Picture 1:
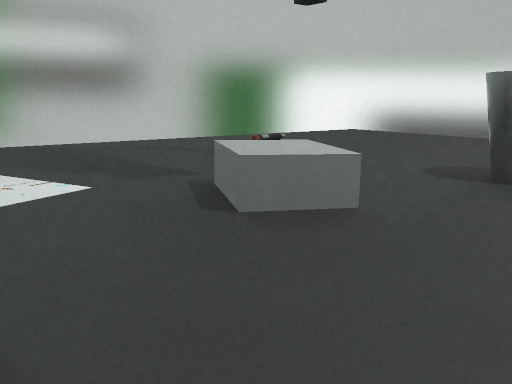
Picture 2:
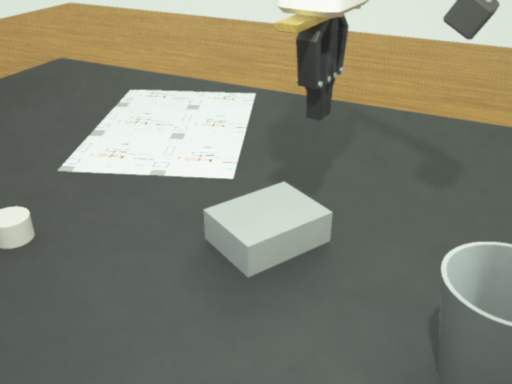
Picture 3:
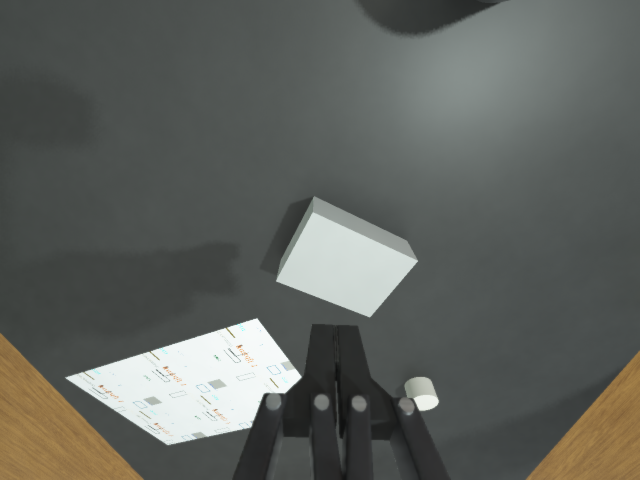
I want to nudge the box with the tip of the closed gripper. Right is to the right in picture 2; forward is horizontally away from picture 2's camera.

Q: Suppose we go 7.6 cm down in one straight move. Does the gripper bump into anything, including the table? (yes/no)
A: no
